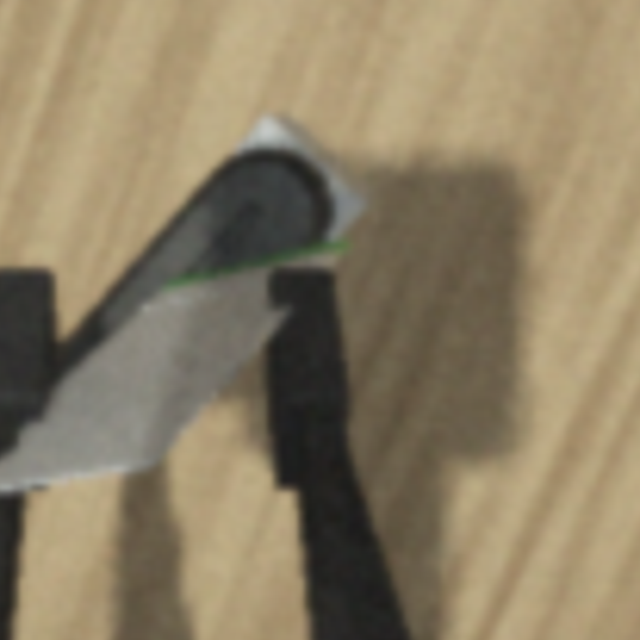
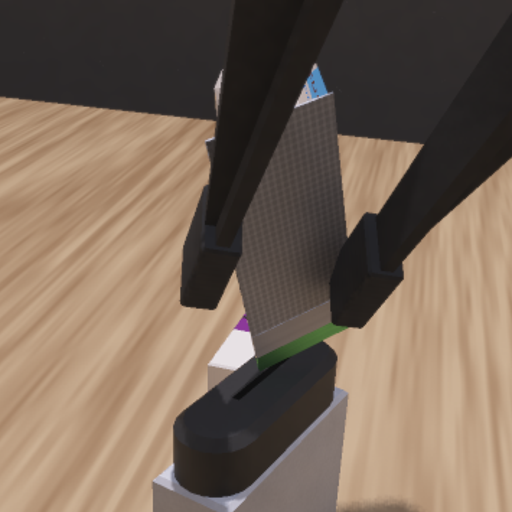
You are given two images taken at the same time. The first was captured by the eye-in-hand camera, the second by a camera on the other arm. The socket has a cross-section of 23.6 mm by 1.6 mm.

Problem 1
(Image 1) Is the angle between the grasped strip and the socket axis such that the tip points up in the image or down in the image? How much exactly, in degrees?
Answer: up, 15°
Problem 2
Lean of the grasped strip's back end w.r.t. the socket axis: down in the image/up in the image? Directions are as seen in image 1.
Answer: down
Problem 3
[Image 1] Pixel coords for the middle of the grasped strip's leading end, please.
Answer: (258, 262)
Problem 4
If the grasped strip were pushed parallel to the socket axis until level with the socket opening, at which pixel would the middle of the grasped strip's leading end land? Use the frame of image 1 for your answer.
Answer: (262, 259)
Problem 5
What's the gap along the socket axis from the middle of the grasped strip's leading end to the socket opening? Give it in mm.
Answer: 4 mm
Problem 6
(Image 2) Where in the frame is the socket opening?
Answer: (268, 370)
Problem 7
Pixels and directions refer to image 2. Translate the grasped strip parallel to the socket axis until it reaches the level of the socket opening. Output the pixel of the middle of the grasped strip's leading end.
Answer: (307, 361)
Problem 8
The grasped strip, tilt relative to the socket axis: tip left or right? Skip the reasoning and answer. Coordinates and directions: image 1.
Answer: right
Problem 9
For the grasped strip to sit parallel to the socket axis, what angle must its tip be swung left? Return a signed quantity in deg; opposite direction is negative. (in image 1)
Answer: 13
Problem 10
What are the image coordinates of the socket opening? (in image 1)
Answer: (190, 281)
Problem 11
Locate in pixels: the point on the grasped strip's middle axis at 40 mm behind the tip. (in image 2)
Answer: (282, 189)
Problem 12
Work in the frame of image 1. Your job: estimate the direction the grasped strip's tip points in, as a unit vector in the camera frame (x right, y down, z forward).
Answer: [0.40, -0.39, 0.83]
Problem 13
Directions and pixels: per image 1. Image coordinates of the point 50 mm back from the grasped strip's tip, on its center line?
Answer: (61, 459)
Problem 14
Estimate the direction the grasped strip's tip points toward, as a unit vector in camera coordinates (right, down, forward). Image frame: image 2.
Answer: [0.10, 0.71, 0.69]
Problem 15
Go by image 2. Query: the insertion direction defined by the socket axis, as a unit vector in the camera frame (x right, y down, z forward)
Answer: [-0.07, 0.89, 0.45]
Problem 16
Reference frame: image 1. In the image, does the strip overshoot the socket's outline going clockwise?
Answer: Yes.
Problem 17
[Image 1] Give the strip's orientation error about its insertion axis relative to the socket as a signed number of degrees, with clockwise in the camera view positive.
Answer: 32°
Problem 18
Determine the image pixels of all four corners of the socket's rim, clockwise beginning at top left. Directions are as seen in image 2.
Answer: (231, 396), (294, 344), (301, 347), (238, 399)
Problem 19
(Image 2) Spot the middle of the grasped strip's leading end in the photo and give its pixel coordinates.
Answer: (308, 346)
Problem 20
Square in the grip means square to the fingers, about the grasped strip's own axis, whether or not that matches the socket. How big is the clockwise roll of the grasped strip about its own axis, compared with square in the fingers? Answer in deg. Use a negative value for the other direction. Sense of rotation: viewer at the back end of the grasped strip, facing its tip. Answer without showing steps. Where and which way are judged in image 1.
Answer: -22
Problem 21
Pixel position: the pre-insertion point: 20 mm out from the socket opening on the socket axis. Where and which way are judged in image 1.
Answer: (160, 301)
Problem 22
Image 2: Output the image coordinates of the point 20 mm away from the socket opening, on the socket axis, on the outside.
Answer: (273, 281)
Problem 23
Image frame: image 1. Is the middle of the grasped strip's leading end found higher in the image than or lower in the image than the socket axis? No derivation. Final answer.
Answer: higher
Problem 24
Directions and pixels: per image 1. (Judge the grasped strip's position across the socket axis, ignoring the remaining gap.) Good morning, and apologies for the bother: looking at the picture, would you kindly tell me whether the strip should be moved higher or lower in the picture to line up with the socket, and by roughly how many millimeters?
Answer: Lower, by 3 mm
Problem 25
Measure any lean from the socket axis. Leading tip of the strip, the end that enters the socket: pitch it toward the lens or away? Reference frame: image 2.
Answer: Toward the lens
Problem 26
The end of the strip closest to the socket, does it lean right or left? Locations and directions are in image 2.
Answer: It leans right.
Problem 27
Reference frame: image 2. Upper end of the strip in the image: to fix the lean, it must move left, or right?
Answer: right
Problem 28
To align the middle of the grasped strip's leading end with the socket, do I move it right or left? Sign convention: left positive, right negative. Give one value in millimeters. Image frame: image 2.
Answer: 8
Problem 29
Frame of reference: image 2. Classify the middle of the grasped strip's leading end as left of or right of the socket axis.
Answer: right
